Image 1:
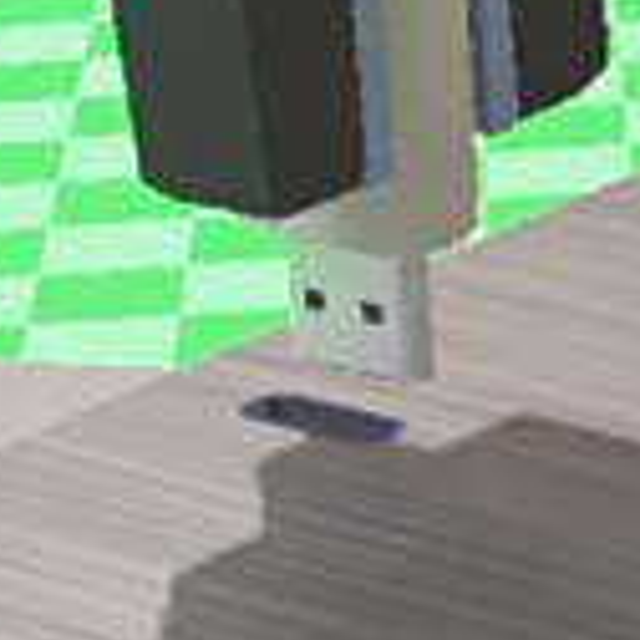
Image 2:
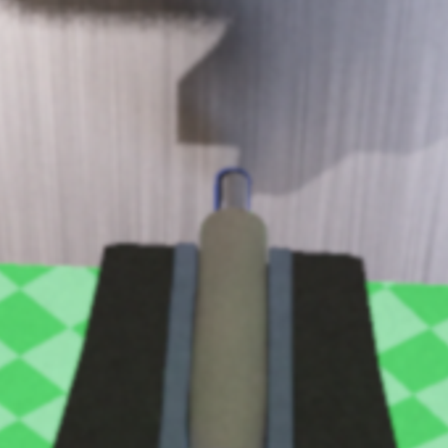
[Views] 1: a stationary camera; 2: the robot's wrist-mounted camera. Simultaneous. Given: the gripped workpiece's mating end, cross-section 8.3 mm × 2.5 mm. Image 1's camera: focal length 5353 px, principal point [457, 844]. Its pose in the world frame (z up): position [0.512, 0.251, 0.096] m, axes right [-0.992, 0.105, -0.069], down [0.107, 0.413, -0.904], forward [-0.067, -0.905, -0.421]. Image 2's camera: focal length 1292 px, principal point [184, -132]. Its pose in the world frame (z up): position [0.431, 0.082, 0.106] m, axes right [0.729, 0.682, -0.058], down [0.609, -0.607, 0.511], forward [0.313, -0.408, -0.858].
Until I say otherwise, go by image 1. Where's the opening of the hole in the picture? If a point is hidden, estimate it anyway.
[322, 419]

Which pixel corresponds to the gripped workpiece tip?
[366, 365]

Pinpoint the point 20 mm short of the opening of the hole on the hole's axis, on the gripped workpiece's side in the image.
[288, 15]

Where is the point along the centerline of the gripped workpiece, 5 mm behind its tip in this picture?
[358, 264]

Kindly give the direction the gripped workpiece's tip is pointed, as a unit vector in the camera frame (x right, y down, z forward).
[0.07, 0.90, 0.42]

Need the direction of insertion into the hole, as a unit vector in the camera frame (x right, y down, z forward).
[0.07, 0.90, 0.42]

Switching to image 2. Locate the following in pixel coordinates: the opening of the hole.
[232, 201]

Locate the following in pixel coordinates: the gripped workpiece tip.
[234, 201]

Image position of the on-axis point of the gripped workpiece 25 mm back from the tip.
[227, 417]

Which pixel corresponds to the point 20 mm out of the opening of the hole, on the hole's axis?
[226, 360]

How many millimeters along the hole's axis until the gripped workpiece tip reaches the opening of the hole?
3.5 mm

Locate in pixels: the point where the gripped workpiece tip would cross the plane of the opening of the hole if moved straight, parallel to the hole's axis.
[235, 176]

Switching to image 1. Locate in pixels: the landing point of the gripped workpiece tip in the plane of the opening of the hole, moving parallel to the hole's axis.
[372, 434]

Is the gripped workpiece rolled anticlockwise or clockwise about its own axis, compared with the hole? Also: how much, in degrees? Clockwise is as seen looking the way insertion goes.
0°

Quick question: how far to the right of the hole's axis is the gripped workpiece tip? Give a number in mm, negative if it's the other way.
+2.3

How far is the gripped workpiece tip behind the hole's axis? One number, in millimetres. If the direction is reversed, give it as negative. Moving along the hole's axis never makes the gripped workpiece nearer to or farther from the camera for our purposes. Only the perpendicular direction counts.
-2.6

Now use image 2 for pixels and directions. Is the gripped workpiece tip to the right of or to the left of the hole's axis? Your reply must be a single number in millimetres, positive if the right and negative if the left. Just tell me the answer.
+0.3

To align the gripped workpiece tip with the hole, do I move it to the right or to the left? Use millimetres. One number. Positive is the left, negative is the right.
+0.3

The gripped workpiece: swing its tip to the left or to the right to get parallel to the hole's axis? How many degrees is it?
0°
